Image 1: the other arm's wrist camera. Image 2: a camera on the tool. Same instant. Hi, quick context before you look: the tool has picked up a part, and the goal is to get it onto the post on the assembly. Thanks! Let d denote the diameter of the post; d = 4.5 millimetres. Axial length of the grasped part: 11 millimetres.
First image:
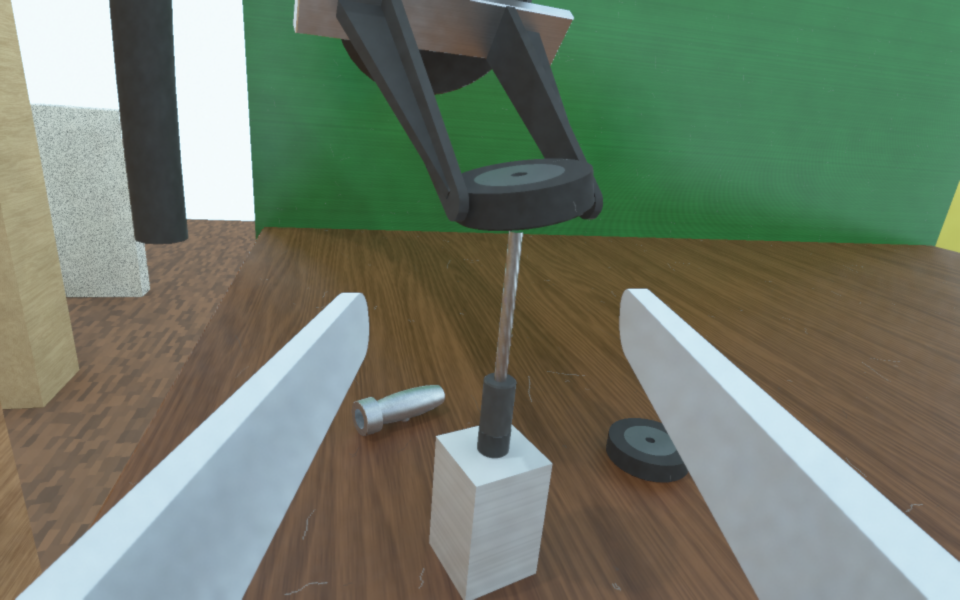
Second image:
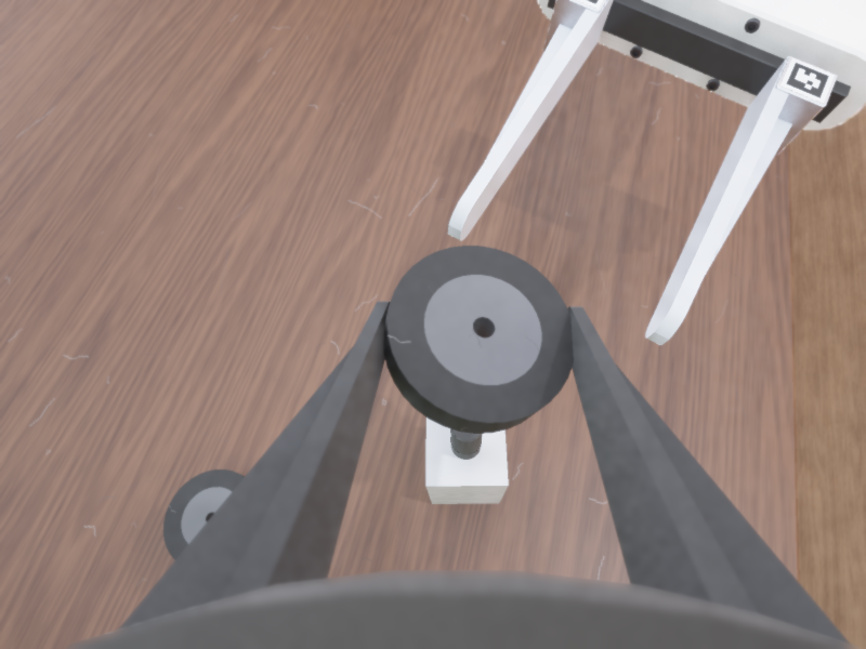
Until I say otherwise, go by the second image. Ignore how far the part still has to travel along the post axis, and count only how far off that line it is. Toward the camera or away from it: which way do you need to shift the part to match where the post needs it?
Toward
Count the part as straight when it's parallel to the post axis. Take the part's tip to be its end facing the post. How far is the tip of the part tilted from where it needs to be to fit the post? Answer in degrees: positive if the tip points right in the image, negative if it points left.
-13°
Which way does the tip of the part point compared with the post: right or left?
Left
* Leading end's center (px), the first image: (522, 209)
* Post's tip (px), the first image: (515, 231)
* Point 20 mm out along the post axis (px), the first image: (522, 169)
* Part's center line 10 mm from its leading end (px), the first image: (519, 177)
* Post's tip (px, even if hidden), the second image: (469, 369)
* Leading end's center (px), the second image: (472, 345)
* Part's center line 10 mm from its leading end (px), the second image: (482, 329)
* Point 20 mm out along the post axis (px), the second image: (471, 336)
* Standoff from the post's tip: 8 mm
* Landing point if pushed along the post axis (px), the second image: (471, 357)
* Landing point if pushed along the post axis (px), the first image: (519, 233)
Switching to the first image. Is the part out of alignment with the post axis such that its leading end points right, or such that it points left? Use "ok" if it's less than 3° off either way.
Right
